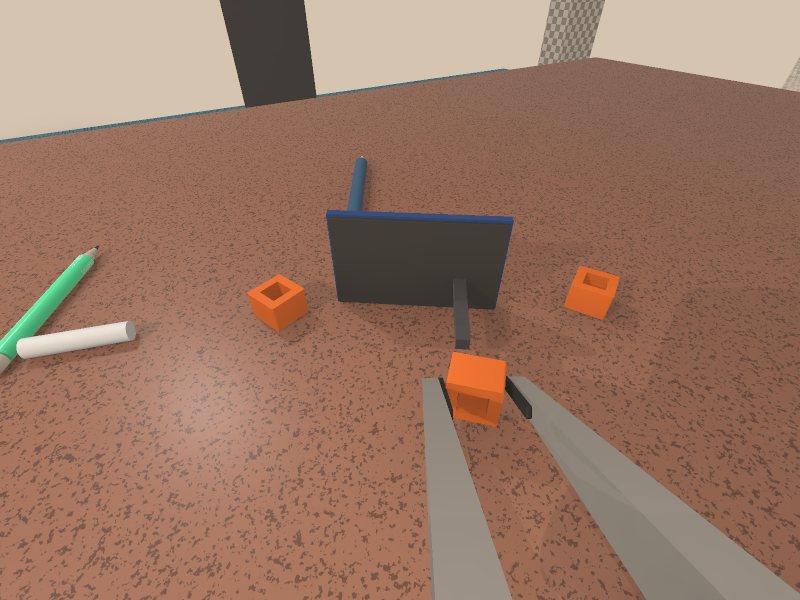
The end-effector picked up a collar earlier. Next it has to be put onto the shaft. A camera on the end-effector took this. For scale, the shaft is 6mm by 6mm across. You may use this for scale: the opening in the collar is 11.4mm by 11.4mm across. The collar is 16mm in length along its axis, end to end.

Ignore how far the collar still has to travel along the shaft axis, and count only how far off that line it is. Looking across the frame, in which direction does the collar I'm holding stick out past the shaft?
To the right.
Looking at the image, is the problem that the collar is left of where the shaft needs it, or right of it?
It's right of it.
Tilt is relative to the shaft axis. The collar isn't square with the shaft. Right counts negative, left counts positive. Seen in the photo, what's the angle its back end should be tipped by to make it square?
-10°
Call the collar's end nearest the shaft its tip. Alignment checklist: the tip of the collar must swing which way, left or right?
left
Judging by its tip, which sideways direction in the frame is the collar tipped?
Right
